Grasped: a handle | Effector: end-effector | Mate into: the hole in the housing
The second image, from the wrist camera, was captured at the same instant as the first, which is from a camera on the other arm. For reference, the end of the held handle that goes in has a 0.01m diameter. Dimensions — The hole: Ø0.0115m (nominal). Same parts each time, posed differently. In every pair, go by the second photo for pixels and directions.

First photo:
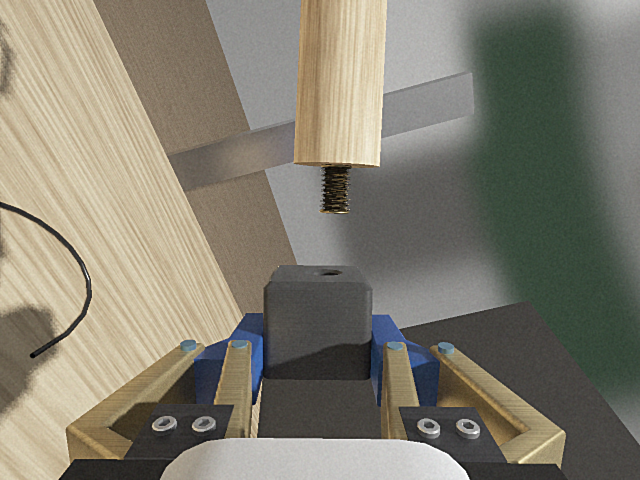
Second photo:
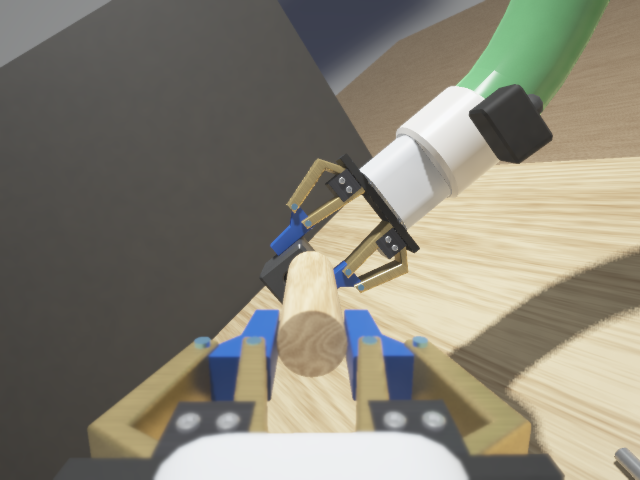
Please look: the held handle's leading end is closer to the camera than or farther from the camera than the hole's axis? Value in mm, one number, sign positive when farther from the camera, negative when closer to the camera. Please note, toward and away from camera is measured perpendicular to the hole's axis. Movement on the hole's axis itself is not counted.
-14.9

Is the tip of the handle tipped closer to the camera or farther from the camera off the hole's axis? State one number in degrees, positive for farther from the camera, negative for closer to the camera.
2
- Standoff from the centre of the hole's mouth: 22.2 mm

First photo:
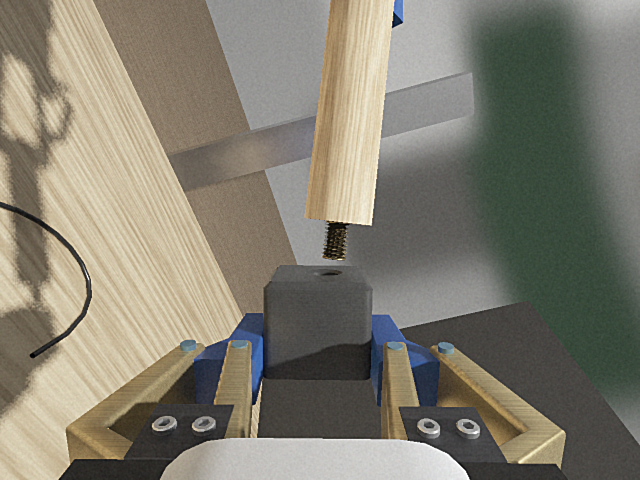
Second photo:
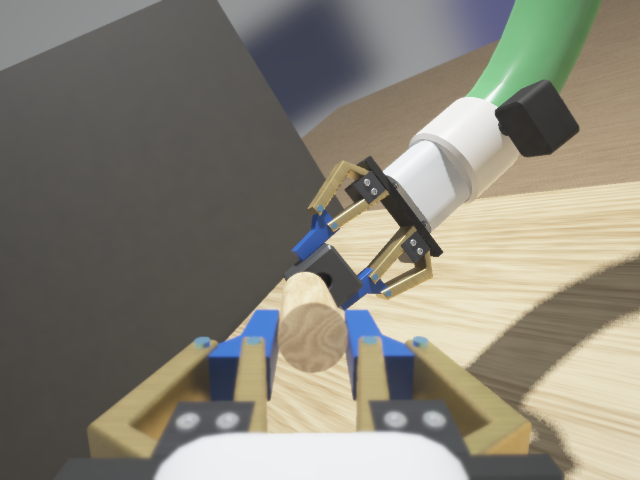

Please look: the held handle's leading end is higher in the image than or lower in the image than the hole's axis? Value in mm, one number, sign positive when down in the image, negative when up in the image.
4.7

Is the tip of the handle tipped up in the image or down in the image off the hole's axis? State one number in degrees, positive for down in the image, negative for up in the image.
3
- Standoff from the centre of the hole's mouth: 3.2 mm
